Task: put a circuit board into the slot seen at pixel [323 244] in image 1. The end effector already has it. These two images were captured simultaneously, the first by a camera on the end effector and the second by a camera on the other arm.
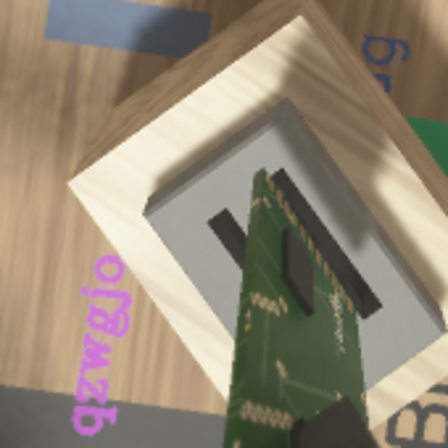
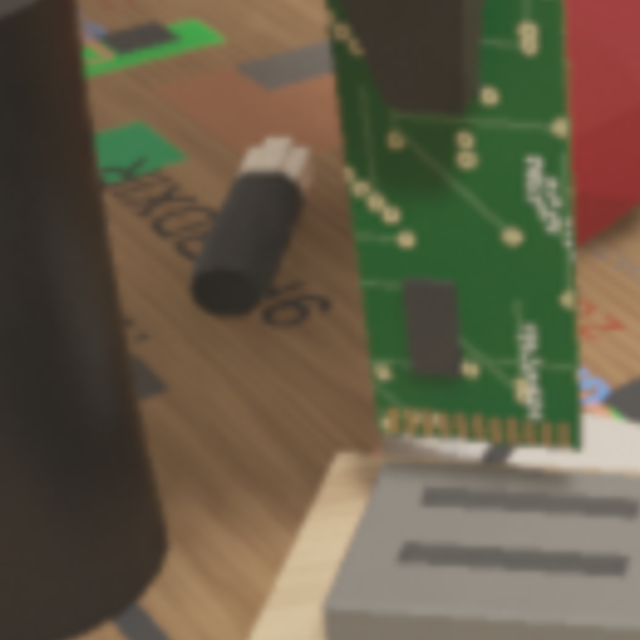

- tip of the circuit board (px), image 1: (305, 240)
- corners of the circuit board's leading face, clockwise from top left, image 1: (254, 172), (263, 166), (355, 307), (346, 313)
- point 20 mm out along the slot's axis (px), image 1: (327, 319)
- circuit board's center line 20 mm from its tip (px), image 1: (306, 320)
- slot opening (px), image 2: (530, 502)
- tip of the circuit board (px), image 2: (481, 440)
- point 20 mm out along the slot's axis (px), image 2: (521, 362)
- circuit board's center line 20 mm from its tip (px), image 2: (468, 293)
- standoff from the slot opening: 0.8 cm
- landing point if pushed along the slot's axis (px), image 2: (486, 497)
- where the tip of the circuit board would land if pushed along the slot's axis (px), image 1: (304, 213)
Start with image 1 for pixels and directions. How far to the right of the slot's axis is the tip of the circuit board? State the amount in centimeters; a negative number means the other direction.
-0.3
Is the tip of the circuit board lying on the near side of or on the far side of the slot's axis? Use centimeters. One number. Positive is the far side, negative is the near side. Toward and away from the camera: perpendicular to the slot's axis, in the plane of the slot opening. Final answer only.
-0.5
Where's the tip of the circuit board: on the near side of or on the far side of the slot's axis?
near side
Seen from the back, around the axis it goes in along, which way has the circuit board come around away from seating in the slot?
Clockwise
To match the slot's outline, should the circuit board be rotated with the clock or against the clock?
against
